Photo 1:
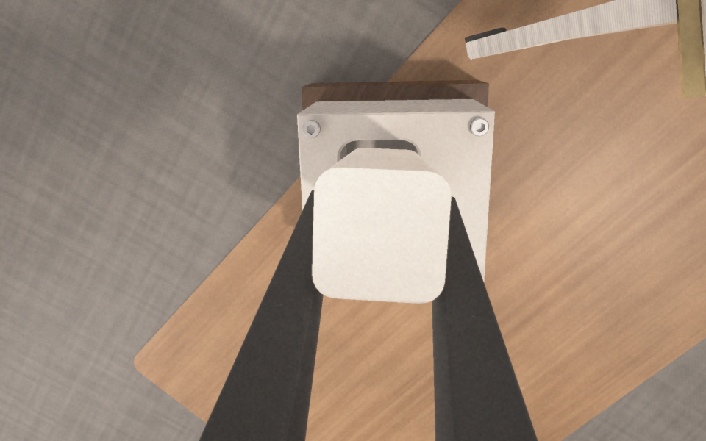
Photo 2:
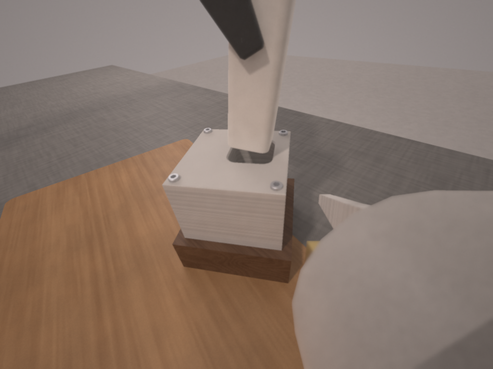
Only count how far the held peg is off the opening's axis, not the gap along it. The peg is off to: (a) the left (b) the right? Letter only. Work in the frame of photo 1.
b

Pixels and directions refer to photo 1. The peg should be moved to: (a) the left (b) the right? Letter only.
a

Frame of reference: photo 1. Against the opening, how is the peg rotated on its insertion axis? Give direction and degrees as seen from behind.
Clockwise 3°

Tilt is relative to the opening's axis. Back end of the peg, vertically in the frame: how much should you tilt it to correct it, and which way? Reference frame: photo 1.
8°, down

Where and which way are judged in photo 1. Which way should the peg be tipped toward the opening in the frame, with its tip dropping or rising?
rising

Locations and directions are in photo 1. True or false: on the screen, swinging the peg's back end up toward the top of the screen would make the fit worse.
True
